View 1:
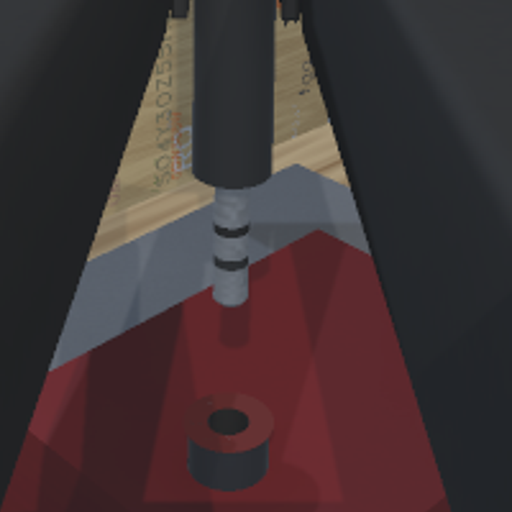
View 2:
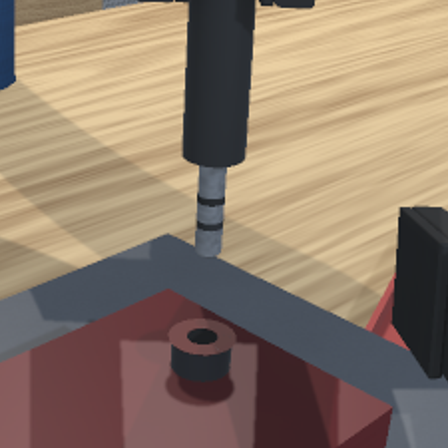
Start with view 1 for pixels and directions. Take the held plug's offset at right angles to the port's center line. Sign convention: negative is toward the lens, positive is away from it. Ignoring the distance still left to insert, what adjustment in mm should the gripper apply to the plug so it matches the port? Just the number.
-0.6
